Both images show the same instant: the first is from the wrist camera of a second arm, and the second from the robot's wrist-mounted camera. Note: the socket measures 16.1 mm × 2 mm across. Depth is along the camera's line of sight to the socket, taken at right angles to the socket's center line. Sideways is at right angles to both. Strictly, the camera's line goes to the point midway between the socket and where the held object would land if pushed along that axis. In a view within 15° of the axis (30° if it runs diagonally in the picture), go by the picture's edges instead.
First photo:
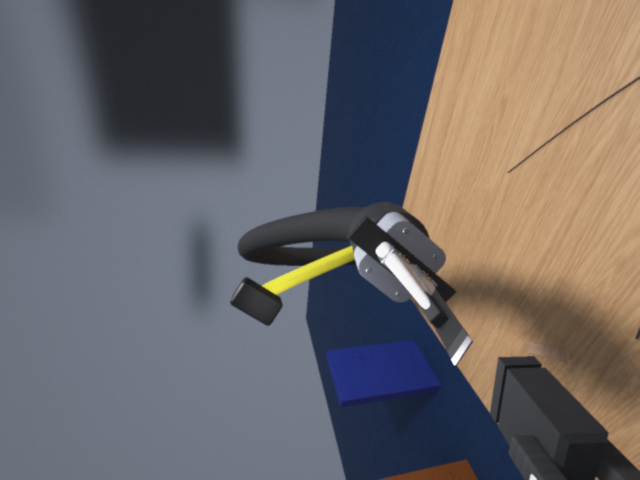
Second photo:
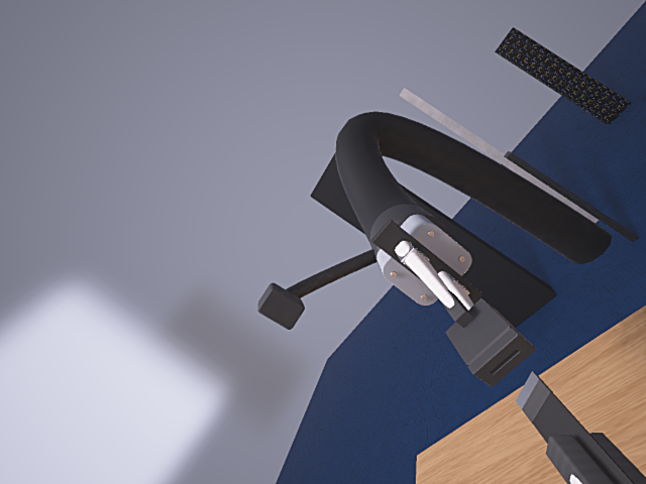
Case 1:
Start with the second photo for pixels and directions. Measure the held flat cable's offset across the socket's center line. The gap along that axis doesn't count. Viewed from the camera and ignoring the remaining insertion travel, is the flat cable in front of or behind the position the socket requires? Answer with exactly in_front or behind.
in_front

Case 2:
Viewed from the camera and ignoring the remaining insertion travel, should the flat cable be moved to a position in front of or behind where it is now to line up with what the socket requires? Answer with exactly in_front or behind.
behind

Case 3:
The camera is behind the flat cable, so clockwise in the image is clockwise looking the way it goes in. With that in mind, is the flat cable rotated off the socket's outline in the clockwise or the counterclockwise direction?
It's rotated off in the counterclockwise direction.

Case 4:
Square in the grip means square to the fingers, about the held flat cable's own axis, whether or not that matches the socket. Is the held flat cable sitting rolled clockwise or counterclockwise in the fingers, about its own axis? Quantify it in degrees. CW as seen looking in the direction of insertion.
clockwise, 17 deg

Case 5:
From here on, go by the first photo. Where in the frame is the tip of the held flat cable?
(463, 353)

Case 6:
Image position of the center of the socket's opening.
(510, 384)

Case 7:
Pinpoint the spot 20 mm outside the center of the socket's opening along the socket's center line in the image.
(485, 352)

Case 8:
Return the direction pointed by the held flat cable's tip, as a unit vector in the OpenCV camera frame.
[-0.03, 0.32, -0.95]

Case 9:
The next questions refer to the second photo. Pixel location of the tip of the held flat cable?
(524, 386)

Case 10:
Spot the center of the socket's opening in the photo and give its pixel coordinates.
(504, 362)

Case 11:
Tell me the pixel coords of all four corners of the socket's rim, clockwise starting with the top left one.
(490, 372), (516, 349), (519, 351), (493, 374)

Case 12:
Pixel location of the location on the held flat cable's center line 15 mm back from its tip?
(552, 420)

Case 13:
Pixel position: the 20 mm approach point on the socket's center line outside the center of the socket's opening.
(532, 396)

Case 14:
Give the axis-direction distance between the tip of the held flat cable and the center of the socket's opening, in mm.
21.8 mm

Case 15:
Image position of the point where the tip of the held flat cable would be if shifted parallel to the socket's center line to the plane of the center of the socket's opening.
(494, 349)

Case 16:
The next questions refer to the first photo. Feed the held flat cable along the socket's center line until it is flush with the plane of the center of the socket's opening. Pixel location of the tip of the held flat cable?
(487, 389)

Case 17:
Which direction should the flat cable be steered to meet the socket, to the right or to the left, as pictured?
It should be steered to the right.

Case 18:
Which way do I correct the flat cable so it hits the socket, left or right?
right
